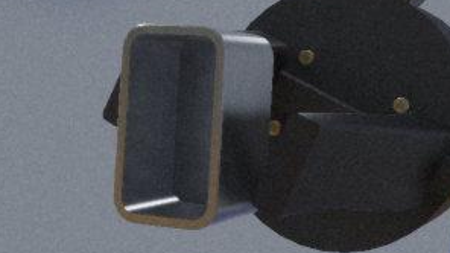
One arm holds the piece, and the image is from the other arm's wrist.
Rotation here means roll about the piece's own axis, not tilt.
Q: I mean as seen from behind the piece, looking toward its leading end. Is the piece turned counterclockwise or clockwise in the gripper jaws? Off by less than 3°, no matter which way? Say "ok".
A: Clockwise
